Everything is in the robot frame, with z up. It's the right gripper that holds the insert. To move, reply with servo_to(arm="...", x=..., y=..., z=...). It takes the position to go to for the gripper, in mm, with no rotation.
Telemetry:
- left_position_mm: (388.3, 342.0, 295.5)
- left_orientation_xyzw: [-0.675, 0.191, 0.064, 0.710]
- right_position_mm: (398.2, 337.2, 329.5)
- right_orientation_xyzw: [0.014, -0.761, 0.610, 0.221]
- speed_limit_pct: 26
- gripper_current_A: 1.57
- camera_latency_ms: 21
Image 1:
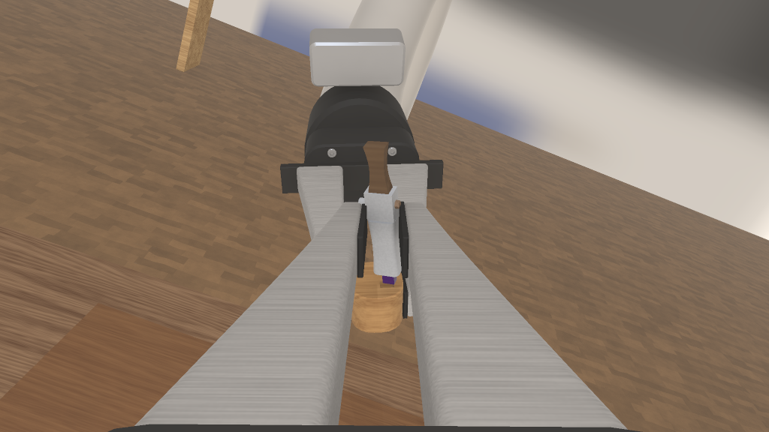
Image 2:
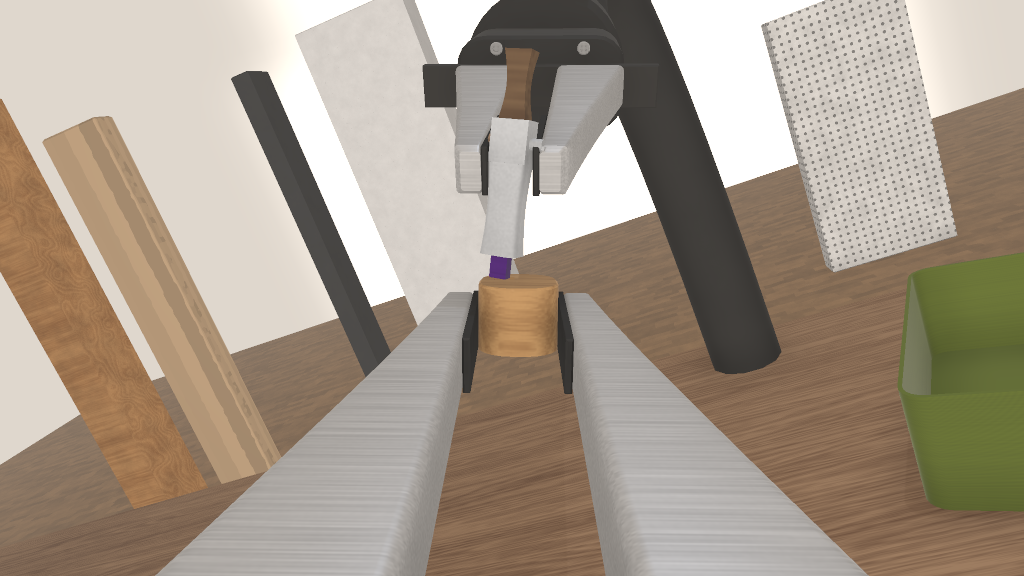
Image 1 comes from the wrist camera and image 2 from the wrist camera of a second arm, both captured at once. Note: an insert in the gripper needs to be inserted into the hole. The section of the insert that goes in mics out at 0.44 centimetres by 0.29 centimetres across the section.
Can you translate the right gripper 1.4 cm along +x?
servo_to(arm="right", x=412.2, y=337.2, z=329.5)
